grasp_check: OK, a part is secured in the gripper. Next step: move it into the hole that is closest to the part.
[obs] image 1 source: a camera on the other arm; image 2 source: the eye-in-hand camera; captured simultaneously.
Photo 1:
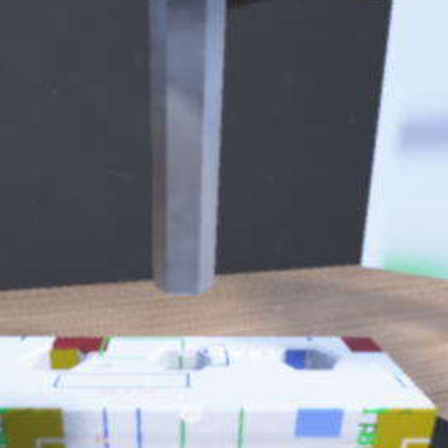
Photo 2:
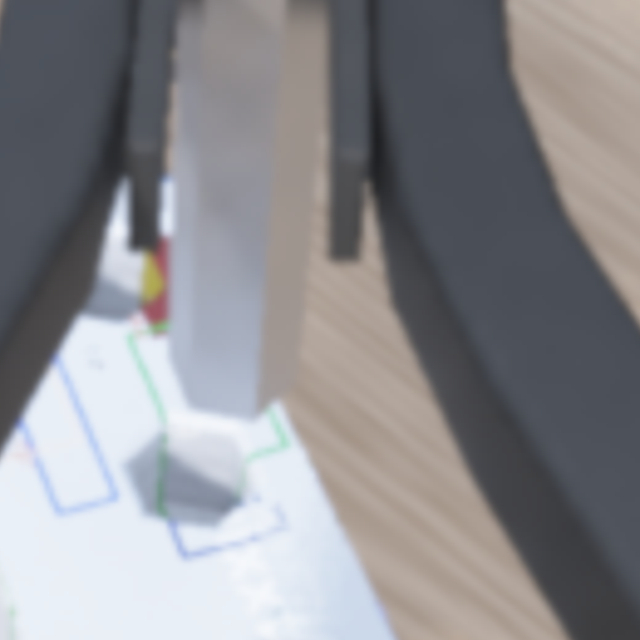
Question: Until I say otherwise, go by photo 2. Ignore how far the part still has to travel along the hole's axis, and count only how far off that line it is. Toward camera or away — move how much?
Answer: 1.0 mm toward the camera.
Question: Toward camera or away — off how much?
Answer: 1.0 mm away from the camera.
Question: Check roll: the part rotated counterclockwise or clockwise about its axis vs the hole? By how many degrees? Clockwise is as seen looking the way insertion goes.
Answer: 2 degrees clockwise
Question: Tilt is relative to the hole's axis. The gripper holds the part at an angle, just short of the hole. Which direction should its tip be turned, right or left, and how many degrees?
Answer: Left, 2 degrees
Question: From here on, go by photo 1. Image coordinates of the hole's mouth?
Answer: (182, 356)
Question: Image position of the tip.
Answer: (183, 288)
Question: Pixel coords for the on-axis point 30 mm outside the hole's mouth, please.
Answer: (184, 157)
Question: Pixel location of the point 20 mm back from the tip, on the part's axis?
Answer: (185, 151)
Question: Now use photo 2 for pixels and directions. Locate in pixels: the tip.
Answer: (232, 376)
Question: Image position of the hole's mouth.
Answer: (191, 470)
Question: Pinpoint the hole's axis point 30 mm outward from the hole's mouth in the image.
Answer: (216, 205)
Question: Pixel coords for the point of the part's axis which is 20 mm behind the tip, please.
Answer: (243, 193)
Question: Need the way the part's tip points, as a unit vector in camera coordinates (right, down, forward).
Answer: [-0.05, 0.70, 0.72]
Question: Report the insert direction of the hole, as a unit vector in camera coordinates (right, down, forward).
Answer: [-0.08, 0.71, 0.70]
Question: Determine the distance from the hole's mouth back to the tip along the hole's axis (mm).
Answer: 10.7
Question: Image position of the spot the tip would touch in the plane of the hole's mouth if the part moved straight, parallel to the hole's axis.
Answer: (222, 462)
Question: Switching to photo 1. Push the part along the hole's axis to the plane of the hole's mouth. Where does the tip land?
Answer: (182, 350)
